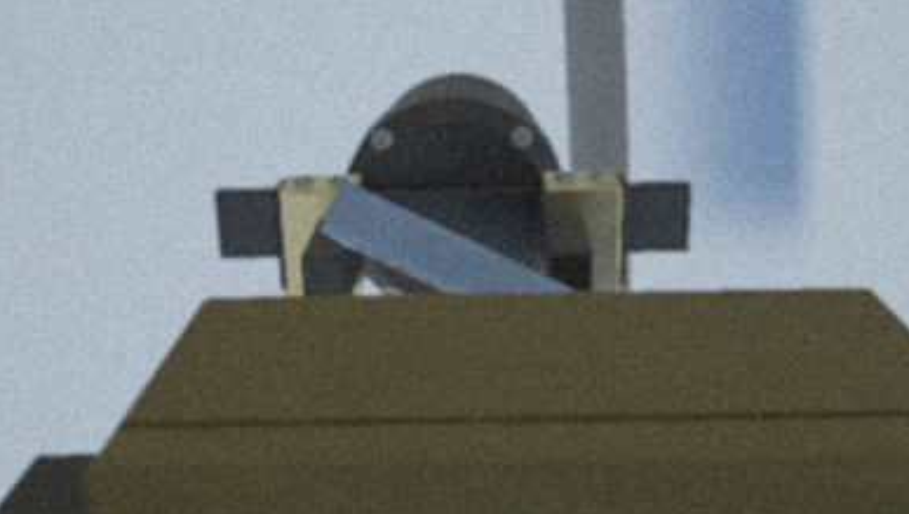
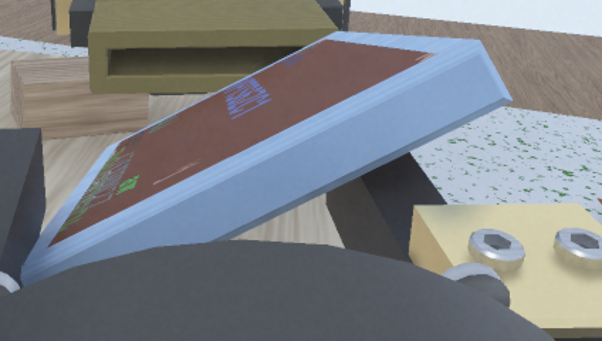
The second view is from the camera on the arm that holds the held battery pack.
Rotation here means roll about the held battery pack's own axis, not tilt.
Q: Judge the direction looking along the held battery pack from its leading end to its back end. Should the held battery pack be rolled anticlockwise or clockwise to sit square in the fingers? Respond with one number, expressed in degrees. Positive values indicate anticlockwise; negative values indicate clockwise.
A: 26

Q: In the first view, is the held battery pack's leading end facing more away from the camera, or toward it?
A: Toward

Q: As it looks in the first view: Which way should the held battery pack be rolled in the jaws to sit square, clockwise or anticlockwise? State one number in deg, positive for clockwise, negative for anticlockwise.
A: -26

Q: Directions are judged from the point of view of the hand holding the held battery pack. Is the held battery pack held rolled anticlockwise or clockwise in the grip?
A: Anticlockwise
